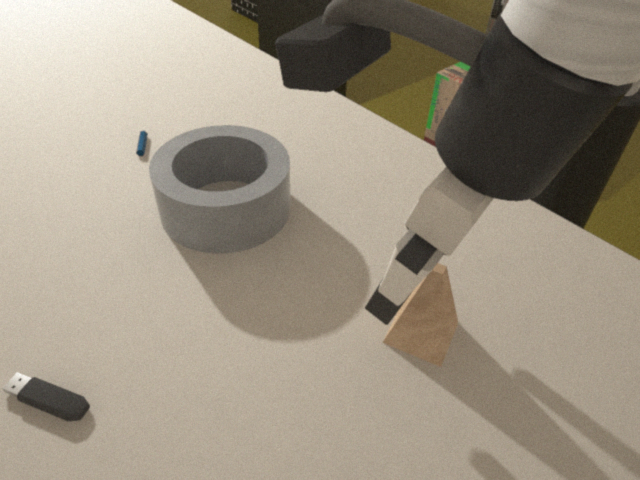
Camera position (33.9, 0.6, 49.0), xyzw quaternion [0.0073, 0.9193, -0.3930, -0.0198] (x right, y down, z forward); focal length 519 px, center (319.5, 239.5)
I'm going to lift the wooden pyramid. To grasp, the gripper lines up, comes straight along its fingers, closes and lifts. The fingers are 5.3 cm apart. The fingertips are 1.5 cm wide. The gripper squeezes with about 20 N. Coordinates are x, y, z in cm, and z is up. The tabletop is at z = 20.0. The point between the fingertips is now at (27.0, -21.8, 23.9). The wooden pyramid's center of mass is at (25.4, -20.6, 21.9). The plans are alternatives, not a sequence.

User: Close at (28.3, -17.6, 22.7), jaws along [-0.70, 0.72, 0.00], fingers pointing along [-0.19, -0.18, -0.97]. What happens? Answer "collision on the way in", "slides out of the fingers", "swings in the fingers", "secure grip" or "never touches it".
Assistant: never touches it

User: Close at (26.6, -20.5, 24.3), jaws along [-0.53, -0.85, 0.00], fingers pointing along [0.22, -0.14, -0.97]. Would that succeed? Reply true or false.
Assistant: true
